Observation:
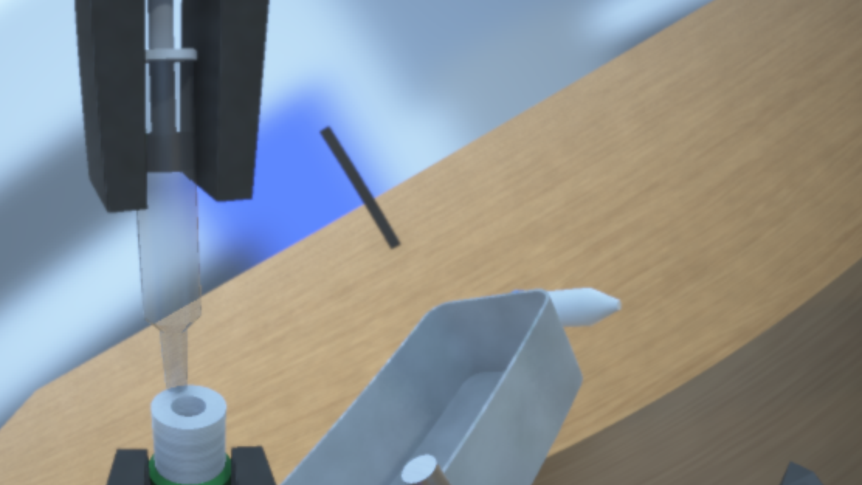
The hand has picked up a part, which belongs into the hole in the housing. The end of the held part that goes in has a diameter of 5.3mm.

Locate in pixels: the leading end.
[176, 387]

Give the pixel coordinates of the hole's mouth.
[188, 406]

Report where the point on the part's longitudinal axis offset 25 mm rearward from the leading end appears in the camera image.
[169, 267]

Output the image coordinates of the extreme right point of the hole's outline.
[206, 405]

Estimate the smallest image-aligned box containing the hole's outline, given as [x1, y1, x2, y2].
[170, 395, 206, 416]

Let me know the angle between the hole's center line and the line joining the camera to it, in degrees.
54

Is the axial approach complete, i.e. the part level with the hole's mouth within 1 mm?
Yes

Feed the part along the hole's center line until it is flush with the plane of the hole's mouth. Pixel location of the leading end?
[176, 388]

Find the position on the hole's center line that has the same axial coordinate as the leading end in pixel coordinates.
[188, 404]

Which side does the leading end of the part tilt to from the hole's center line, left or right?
Right

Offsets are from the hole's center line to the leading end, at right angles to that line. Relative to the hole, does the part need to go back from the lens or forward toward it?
Forward toward the lens, 6.1 mm.

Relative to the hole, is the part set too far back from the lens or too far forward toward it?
Too far back from the lens, 6.1 mm.

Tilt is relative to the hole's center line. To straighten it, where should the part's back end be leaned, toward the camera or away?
It should be leaned toward the camera.

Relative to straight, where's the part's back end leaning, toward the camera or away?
It's leaning away from the camera.
